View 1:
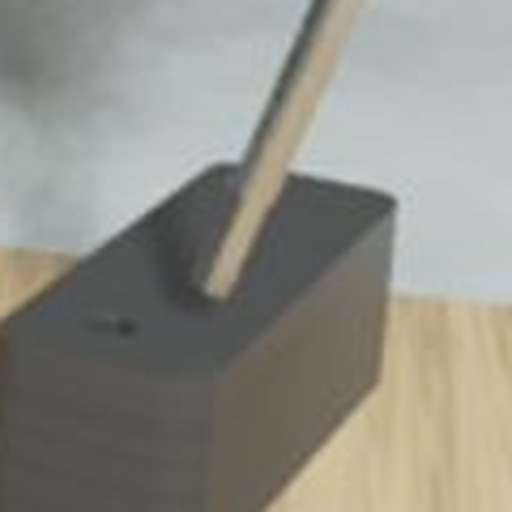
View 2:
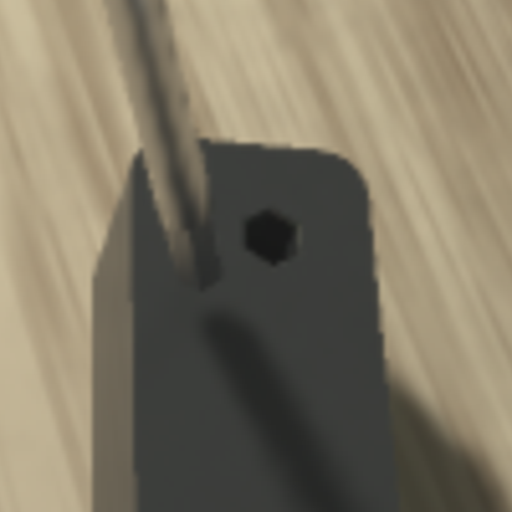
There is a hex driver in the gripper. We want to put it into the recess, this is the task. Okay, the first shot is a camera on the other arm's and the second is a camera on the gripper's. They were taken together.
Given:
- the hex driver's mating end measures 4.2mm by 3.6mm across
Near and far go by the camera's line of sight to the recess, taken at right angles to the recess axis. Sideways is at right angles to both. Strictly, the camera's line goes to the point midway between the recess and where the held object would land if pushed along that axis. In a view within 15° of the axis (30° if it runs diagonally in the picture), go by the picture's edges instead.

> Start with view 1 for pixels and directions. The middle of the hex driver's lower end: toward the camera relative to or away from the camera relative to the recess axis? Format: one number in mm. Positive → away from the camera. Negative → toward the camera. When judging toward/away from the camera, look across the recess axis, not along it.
3.0
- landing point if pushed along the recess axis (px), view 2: [192, 289]
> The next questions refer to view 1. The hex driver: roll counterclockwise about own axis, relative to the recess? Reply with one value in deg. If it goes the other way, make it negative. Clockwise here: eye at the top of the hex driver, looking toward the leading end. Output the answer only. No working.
3
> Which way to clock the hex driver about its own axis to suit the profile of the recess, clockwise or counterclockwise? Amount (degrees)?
clockwise, 3 degrees
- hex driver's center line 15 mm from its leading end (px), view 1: [273, 144]
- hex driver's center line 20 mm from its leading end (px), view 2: [168, 138]
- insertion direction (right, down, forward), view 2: [-0.13, 0.62, 0.78]
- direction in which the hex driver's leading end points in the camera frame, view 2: [0.19, 0.62, 0.76]
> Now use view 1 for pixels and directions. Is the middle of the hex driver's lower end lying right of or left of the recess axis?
right
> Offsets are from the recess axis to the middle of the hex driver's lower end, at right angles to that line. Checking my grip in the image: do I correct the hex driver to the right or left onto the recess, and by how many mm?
Left, 8.5 mm
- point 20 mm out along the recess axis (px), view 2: [333, 109]
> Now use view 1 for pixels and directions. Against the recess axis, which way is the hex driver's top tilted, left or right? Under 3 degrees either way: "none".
right
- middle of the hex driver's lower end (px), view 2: [200, 269]
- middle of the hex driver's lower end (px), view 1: [209, 287]
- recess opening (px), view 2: [273, 237]
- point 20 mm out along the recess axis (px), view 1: [128, 108]
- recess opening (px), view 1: [110, 324]
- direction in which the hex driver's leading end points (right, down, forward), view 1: [-0.35, 0.90, 0.27]
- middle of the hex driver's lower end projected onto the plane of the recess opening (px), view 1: [206, 323]
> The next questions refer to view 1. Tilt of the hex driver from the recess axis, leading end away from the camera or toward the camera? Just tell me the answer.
away
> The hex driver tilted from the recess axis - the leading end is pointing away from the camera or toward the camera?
away
